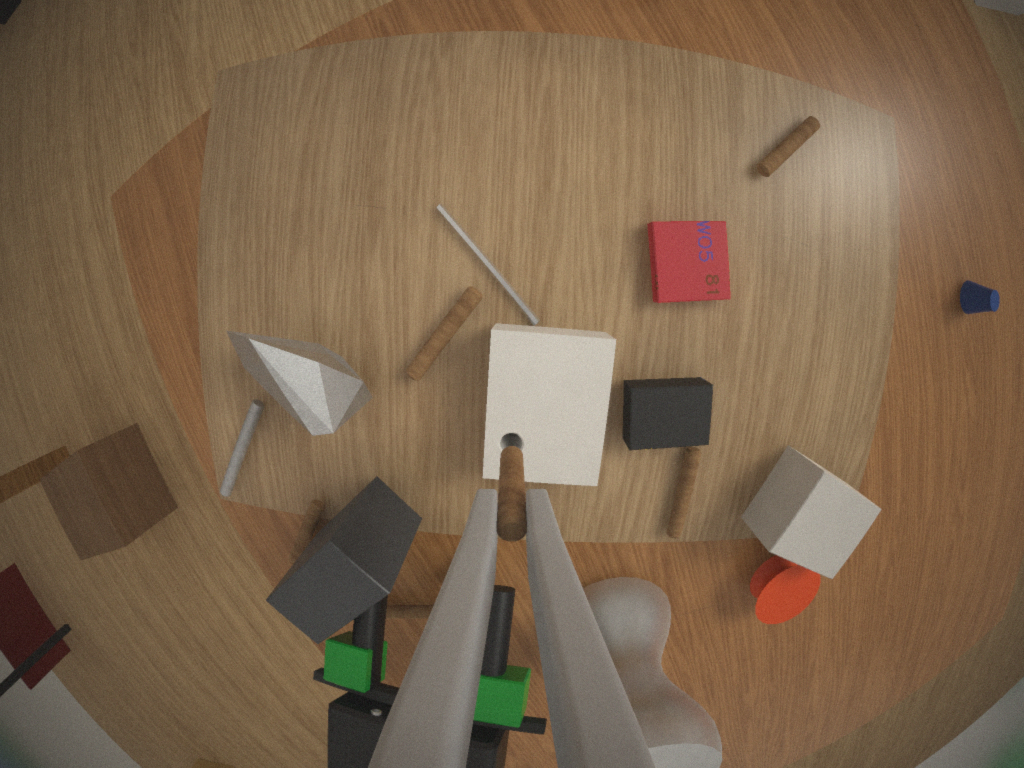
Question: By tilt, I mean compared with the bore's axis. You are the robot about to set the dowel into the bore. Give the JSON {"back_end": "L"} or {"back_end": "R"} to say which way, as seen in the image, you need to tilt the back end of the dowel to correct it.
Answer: {"back_end": "L"}

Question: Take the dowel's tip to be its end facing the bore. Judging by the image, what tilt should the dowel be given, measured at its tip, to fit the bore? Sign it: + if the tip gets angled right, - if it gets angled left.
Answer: 2°

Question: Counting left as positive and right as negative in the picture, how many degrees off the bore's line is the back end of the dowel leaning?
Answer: -2°

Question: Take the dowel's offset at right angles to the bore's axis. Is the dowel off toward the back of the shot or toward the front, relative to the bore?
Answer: Toward the front

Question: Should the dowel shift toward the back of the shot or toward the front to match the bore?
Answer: Toward the back

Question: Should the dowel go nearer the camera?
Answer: No

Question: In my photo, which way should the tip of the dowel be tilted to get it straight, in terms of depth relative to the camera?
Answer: Away from the camera

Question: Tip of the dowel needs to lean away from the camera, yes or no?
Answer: Yes

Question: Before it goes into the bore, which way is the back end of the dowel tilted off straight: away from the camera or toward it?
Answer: The back end is tilted 2° away from the camera.

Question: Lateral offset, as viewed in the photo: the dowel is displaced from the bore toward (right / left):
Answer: Right
